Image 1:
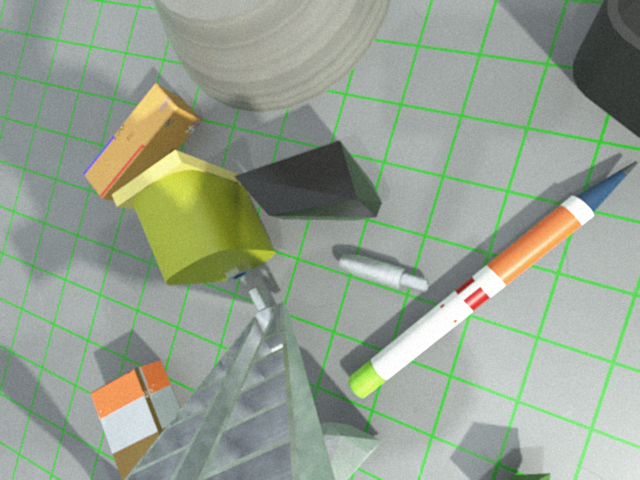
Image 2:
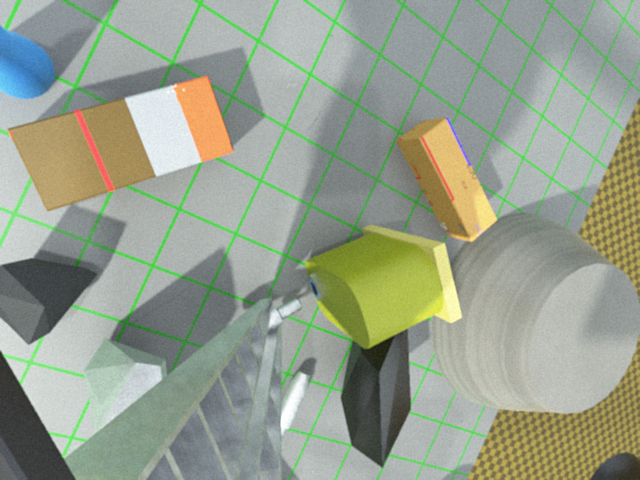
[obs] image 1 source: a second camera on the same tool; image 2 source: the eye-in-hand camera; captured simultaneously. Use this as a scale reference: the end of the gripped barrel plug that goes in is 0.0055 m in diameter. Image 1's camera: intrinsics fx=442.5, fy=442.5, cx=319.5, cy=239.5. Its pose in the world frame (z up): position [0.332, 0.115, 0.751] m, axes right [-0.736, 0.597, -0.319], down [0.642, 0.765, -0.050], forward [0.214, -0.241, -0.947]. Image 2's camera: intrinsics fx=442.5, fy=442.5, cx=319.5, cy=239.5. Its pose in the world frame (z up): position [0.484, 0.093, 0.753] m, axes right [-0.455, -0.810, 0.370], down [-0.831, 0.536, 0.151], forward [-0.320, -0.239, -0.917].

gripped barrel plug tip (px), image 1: (253, 288)
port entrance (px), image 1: (239, 275)
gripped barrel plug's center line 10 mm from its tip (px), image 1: (263, 309)
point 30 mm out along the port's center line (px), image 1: (268, 339)
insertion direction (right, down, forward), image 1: [-0.44, -0.88, 0.19]
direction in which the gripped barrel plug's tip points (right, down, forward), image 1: [-0.46, -0.84, 0.28]
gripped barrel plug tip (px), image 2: (299, 302)
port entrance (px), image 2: (314, 288)
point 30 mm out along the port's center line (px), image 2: (248, 317)
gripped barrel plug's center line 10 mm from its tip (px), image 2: (279, 314)
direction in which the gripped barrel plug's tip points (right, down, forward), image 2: [0.84, -0.42, 0.35]
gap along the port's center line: 8 mm
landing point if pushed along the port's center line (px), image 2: (316, 295)
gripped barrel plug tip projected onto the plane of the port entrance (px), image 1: (246, 271)

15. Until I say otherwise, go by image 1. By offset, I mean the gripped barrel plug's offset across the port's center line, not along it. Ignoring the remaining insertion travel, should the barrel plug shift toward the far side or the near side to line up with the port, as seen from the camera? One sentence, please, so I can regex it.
It should shift toward the far side.

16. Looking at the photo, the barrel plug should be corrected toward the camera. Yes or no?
No

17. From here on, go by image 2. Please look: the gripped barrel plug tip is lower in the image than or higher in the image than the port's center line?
lower
